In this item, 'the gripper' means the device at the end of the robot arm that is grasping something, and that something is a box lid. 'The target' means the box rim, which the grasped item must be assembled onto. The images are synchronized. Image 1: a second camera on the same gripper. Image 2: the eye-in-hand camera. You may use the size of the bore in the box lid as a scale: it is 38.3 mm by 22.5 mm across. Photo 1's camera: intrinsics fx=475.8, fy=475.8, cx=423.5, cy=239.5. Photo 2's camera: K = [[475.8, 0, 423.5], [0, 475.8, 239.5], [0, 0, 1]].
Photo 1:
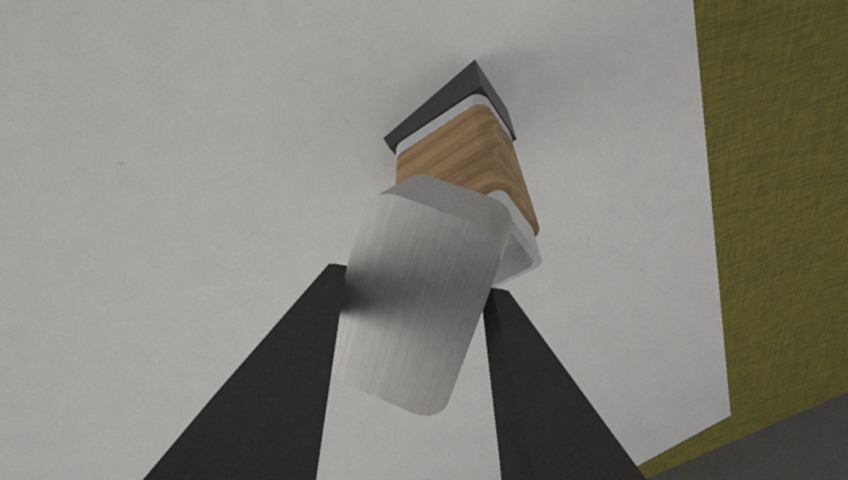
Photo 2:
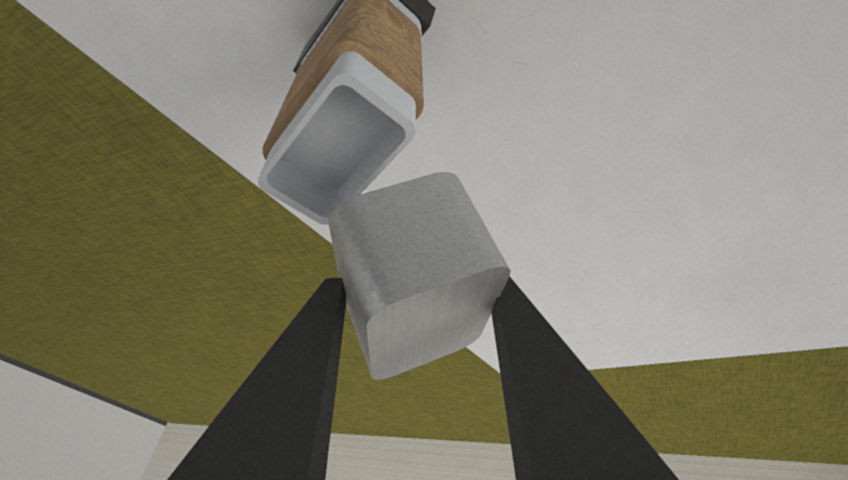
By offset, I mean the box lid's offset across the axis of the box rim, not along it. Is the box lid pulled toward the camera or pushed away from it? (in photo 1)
pulled

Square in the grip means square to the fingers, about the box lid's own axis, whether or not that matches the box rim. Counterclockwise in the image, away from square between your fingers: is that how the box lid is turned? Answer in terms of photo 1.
No

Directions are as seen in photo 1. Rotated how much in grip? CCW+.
-4°

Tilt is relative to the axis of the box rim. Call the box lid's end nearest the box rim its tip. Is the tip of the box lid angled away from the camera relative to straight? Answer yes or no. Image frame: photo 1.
yes

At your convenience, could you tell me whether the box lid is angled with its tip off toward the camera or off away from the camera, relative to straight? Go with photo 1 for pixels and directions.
Away

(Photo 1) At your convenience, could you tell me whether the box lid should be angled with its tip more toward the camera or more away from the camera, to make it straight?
Toward

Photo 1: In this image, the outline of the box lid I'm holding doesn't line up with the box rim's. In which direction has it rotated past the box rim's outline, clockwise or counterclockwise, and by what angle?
Counterclockwise, 41°.

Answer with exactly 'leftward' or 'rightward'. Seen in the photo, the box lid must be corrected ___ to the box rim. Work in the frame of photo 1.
rightward

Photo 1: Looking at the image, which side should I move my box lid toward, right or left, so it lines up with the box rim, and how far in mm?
Right, 9.0 mm

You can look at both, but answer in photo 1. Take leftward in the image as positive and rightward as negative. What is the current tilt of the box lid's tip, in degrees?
-14°

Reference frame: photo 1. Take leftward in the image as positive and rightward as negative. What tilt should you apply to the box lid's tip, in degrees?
14°

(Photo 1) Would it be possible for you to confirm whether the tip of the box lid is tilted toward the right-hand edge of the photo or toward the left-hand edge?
It is tilted toward the right-hand edge.
